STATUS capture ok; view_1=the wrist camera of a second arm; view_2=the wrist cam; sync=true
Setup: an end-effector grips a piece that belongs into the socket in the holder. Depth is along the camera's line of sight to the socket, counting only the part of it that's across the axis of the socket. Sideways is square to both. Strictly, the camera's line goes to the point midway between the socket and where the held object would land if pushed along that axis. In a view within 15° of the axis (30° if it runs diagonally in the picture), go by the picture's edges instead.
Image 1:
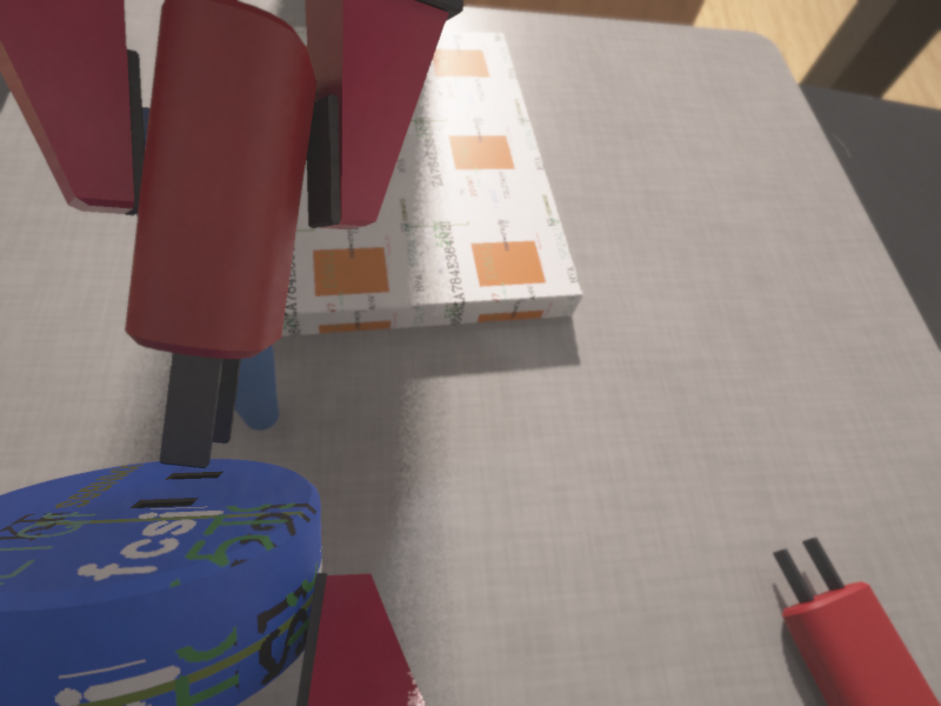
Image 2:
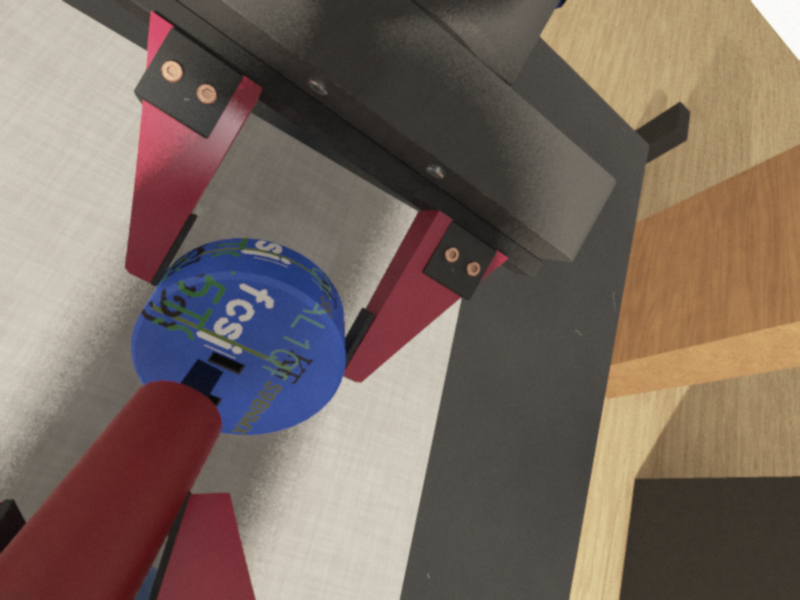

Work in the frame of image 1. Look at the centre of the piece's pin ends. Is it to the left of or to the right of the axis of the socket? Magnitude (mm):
Right, 2.6 mm

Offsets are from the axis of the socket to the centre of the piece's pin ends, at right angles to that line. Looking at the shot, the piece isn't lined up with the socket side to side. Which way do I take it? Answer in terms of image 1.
Left

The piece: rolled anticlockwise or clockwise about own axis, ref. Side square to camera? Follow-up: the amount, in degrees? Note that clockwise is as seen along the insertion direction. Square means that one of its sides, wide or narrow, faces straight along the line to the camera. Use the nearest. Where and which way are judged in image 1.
Clockwise, 13 degrees

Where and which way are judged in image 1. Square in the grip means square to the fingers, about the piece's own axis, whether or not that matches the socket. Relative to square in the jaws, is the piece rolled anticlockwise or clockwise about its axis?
Clockwise

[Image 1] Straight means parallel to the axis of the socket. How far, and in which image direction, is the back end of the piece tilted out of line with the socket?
9° to the right

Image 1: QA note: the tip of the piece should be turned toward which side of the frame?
Right

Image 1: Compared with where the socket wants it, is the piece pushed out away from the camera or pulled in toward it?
Pulled in

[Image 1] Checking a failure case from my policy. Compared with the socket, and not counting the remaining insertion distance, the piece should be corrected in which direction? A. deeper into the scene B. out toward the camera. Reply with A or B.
A

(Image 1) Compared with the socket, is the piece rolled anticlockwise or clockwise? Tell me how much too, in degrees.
Anticlockwise, 3 degrees
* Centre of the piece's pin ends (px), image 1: x=197, y=452
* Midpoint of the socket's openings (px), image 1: x=180, y=488
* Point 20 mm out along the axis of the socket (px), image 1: x=174, y=361
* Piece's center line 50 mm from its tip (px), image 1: x=240, y=117
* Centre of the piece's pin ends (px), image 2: x=199, y=385
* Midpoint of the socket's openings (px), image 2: x=214, y=380
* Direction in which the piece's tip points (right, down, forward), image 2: [0.03, -0.44, 0.90]
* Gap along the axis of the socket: 6.3 mm
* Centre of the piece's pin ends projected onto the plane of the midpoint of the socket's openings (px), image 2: x=205, y=368
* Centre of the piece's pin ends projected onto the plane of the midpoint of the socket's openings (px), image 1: x=199, y=492

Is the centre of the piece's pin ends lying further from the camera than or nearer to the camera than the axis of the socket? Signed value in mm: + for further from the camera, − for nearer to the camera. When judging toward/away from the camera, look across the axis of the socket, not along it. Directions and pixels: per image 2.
-3.1

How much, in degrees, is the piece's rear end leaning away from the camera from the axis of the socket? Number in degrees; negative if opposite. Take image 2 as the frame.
-3

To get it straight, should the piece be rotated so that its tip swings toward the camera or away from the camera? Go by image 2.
Toward the camera
